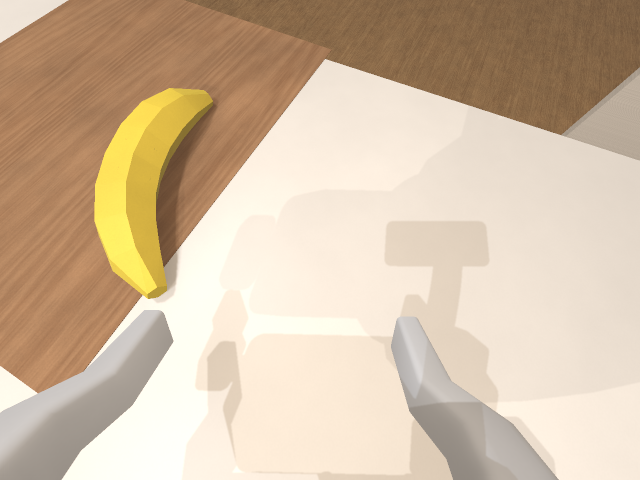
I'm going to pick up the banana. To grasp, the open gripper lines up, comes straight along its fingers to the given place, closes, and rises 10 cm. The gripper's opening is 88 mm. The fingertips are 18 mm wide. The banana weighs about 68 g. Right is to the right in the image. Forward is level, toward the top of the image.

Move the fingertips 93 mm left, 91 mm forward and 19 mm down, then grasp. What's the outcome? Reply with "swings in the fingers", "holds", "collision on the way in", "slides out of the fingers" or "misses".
holds
